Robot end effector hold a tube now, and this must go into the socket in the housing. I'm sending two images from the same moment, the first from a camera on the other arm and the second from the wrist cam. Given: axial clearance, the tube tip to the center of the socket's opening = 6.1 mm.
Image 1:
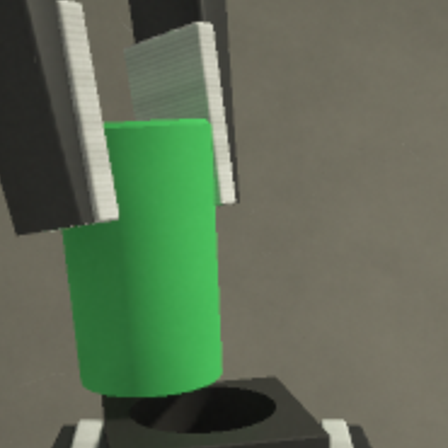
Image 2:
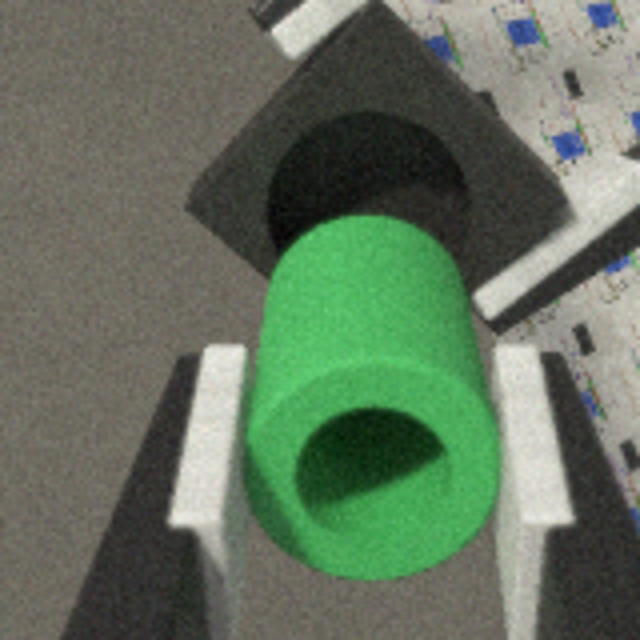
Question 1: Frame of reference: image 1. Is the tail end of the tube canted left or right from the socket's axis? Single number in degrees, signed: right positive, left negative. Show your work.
Tip at [151, 374]
50 mm back along its center line: [134, 167]
If it were straight, that would be at [136, 167]
The difference has a component of 2.4 px left
At about 4.3 px/mm, that's 2.4 / 4.3 = 0.6 mm
Its tail end leans asin(0.6 / 50) = 1° that way, so its tip points right
Final answer: -1
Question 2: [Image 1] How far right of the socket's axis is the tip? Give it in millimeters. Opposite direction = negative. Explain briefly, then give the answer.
Tip at [151, 374], socket at [202, 407]
Gap along the axis ≈ 6.1 mm
Pushed straight in, it lands at [153, 397]
Its miss has a component of 48.6 px left
Scale that way ≈ 3.9 px/mm
Offset = 48.6 / 3.9 = 12.5 mm
Final answer: -12.5
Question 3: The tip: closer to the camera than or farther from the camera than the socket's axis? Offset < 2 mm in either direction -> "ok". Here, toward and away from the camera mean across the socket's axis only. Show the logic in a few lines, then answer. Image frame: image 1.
Image 1: tip at [151, 374], socket at [202, 407]
Image 2: tip at [366, 312], socket at [368, 213]
Let g be the gap along the axis, d the offset away from image 1's camera, and s the offset to the right in image 1
s ≈ -12.5 mm
In image 1 it looks 9.1 mm out along the axis: 0.95 g + 0.31 d + 0.01 s = 9.1
In image 2 it looks -0.3 mm across the axis (right is positive): -0.76 d - 0.65 s = -0.3
Solving: g = 6.1 mm, d = 11.1 mm
Final answer: Farther
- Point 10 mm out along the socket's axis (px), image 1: [201, 368]
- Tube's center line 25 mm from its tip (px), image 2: [369, 371]
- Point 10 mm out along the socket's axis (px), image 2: [368, 232]
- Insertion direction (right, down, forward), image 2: [-0.01, -0.46, 0.89]
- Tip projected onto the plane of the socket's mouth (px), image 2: [366, 300]
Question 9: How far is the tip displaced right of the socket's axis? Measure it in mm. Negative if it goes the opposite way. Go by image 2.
-0.3
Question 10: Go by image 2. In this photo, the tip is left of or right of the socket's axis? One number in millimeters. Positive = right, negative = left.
-0.3
